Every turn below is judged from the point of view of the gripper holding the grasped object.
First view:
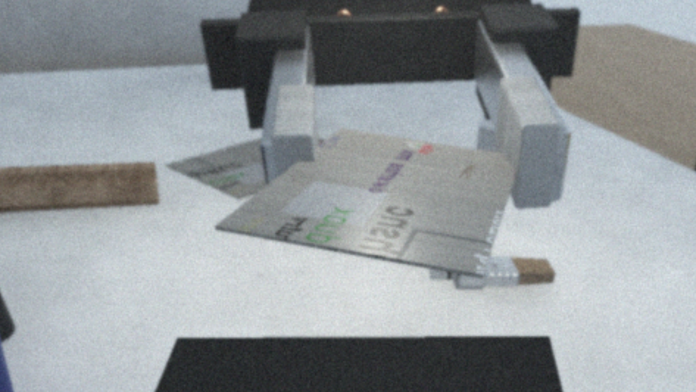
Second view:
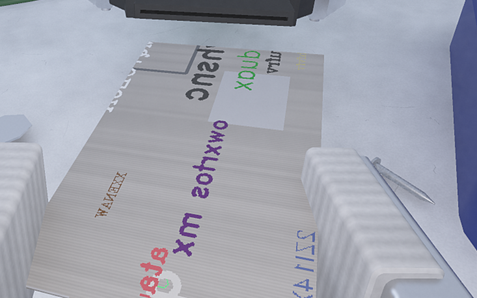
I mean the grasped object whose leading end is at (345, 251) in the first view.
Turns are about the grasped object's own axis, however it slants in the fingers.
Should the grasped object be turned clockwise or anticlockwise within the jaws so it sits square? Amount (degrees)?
7 degrees clockwise
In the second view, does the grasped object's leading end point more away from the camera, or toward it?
away
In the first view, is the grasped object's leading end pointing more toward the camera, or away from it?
toward
